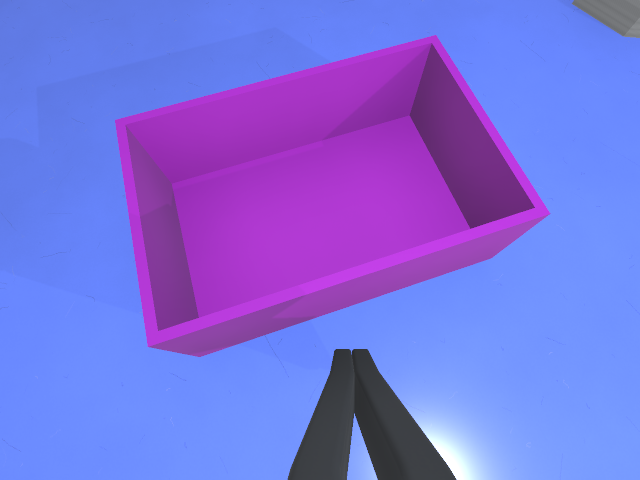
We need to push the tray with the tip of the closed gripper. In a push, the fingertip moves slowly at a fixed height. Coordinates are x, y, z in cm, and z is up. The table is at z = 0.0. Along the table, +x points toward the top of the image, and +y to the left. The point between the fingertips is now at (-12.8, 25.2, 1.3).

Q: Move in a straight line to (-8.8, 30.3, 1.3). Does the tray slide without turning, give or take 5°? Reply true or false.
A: false

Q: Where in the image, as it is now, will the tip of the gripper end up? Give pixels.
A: (238, 276)

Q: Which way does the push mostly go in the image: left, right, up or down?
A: left

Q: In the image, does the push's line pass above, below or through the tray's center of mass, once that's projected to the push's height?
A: Below it
